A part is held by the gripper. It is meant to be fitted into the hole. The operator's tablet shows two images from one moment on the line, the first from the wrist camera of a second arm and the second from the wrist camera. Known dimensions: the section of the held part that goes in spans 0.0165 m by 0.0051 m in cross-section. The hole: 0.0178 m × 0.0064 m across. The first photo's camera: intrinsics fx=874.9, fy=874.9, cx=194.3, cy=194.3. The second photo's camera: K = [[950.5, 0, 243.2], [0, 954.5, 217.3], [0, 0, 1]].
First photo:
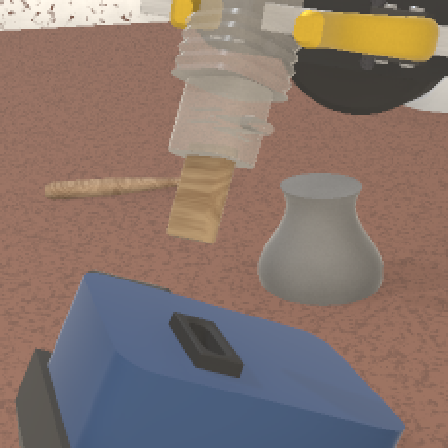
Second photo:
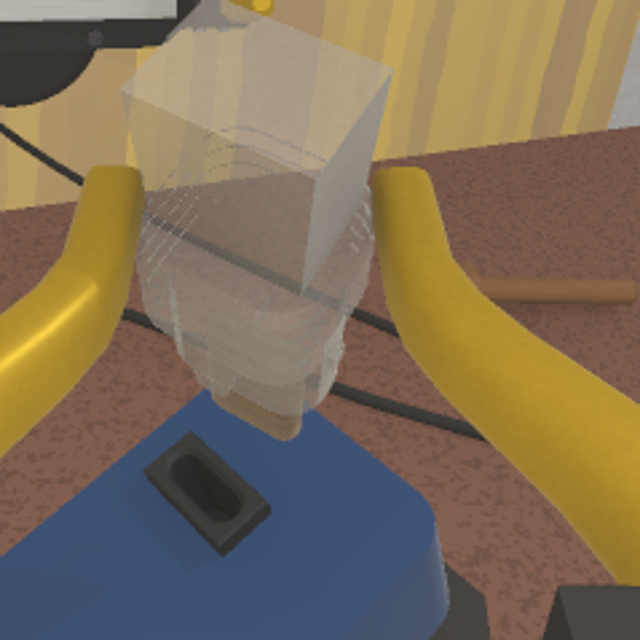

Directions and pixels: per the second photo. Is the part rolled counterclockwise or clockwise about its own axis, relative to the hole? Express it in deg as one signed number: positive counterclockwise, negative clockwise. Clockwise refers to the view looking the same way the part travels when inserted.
17.3
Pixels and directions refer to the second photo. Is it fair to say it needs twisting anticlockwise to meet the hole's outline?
No
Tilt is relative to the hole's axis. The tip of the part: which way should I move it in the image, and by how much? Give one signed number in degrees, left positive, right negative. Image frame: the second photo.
-7.5°
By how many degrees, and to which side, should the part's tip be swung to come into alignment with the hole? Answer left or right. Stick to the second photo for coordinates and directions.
7.5 degrees, right
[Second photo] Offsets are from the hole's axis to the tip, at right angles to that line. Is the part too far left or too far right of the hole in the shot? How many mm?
Right, 13.3 mm
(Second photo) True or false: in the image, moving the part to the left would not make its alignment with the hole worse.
True
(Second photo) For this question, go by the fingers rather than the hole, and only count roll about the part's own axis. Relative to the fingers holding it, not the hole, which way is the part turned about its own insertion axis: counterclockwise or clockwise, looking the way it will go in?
Clockwise
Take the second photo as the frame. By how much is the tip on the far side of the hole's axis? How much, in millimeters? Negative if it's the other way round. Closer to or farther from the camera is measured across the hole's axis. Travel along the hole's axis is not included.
-5.2
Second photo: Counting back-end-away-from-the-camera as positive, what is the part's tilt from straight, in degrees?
-16.0 degrees
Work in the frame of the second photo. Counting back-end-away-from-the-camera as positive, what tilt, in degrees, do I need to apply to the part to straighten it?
16.0 degrees
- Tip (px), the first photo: (189, 239)
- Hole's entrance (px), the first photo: (208, 336)
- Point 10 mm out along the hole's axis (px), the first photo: (224, 300)
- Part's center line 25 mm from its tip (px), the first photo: (214, 142)
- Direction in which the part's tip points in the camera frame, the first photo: [-0.25, 0.96, -0.10]
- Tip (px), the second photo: (255, 410)
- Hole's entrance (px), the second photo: (203, 484)
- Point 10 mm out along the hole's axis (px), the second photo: (188, 453)
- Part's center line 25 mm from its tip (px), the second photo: (255, 337)
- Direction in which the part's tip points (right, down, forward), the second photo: [0.01, 0.59, 0.81]
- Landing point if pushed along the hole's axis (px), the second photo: (279, 476)
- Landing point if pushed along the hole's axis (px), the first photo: (160, 309)
